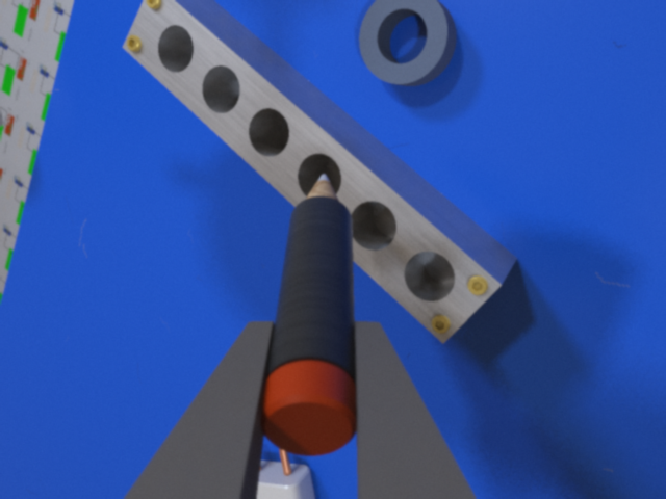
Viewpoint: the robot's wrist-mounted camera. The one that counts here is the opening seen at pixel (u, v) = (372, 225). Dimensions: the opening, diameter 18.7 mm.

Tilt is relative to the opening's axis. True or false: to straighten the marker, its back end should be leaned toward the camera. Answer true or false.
false
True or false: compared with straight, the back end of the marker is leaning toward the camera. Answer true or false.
true
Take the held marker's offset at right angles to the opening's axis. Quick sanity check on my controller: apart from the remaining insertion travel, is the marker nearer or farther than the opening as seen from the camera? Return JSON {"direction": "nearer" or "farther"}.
{"direction": "farther"}
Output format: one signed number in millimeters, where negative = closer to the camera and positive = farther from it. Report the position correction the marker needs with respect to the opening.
-1.3
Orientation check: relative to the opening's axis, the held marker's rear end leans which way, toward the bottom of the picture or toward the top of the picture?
down
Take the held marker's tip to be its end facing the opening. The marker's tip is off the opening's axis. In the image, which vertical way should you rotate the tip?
Down
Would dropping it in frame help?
Yes
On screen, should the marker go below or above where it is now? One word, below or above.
below
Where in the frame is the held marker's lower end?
(324, 176)
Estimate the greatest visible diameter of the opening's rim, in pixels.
50 px
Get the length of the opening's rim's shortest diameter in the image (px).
46 px
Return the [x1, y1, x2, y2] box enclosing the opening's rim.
[349, 200, 396, 250]
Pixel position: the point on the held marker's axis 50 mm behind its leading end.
(318, 269)
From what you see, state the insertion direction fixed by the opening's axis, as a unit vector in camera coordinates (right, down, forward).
[0.43, -0.19, 0.88]
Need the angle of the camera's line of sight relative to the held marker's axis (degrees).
28°
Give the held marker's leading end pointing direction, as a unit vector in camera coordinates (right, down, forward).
[0.02, -0.57, 0.82]
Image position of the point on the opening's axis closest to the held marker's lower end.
(347, 237)
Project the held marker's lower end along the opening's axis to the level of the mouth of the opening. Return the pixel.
(351, 171)
